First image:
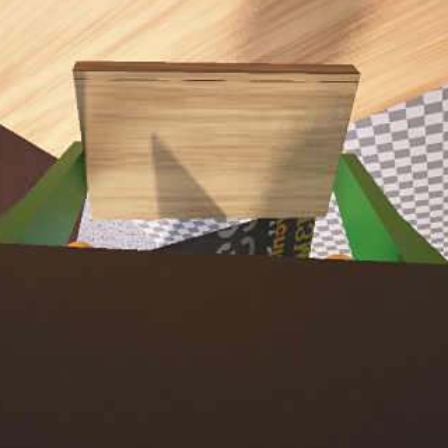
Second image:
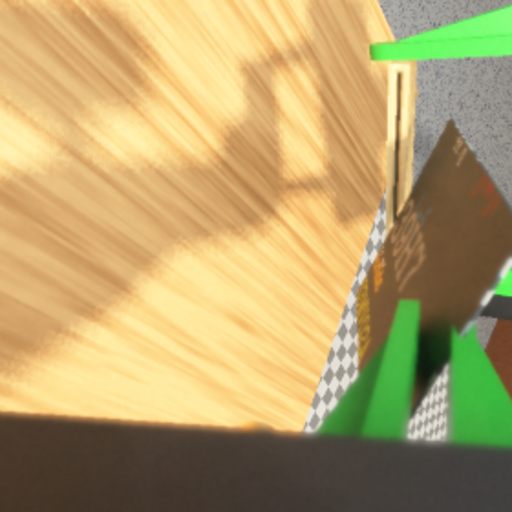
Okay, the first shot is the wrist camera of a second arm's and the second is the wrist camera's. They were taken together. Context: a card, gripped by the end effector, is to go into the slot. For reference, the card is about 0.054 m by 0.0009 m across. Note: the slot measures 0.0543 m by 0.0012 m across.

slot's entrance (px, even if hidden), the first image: (210,212)
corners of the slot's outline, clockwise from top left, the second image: (396,77), (401,78), (395,275), (391,275)
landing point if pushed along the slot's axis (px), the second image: (402,208)
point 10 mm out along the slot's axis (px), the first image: (209,242)
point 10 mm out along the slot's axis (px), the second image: (392,195)
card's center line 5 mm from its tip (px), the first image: (235,242)
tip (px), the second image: (401,211)
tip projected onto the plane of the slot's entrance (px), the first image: (237,217)

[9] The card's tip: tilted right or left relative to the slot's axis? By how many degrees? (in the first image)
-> 1 degree left
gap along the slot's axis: 2.6 mm
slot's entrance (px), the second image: (395,184)

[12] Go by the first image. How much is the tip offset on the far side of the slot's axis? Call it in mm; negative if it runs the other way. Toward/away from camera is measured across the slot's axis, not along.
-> -1.1
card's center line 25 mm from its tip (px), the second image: (408,244)

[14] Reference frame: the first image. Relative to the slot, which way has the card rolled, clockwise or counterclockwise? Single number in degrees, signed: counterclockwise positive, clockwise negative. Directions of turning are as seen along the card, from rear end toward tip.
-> -26

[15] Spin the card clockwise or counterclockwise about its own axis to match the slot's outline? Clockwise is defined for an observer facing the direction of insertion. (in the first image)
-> counterclockwise
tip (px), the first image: (236,225)

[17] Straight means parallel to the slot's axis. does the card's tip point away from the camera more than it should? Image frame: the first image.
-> yes

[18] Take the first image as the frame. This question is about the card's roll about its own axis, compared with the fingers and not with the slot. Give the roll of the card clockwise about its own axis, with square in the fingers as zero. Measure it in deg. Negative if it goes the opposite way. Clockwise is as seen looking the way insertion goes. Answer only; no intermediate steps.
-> +26
